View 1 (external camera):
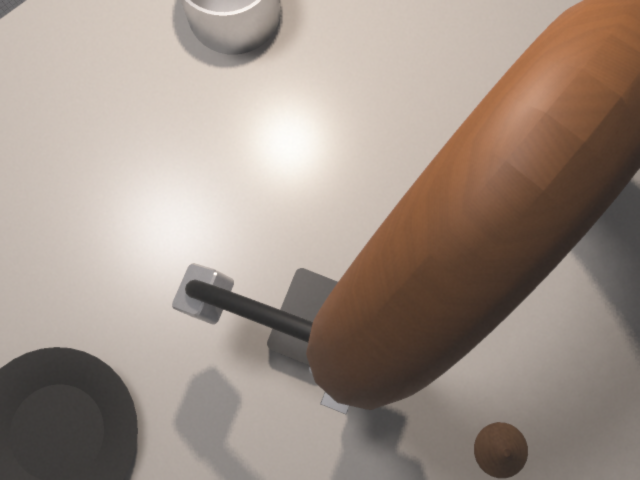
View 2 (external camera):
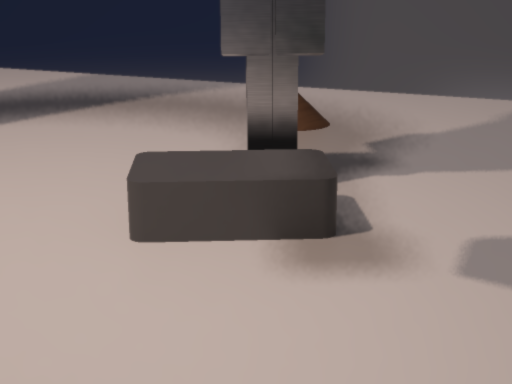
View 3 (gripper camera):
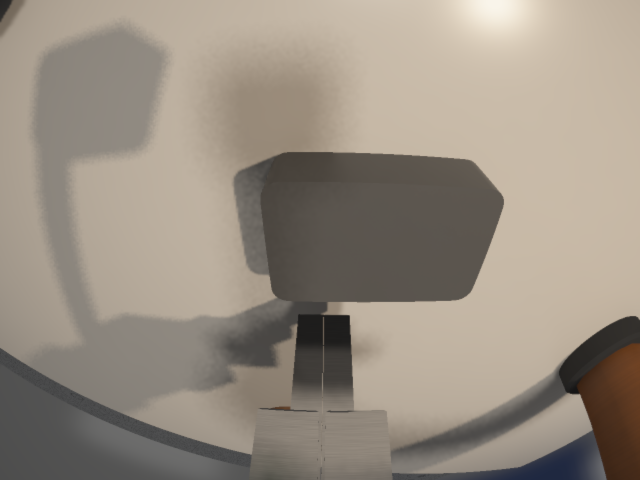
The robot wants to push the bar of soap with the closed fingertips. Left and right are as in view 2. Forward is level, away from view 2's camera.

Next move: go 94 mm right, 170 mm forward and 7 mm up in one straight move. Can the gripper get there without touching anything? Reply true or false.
true
